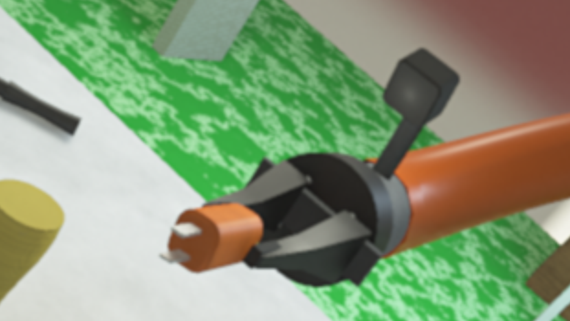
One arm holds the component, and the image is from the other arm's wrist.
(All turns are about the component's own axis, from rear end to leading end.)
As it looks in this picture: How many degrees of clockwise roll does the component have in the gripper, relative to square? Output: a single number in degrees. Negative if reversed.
-8

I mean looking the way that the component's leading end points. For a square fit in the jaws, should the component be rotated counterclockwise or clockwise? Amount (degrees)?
Counterclockwise, 8 degrees
